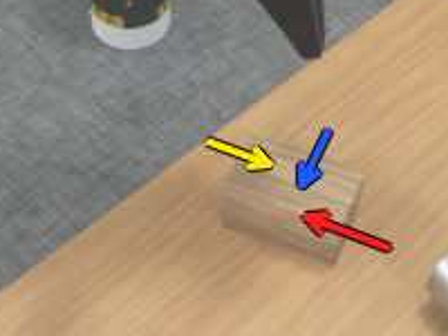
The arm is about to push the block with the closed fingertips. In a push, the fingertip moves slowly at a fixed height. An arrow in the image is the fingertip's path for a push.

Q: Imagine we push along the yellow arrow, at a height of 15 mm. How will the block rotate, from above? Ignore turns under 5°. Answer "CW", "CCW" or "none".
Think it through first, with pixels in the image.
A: The push goes from (208, 141) to (269, 164).
In the image, it goes mostly right.
The center of mass is at (292, 199).
The push's line passes above the center of mass.
Pushing right, above the center of mass, turns it clockwise.
Answer: CW
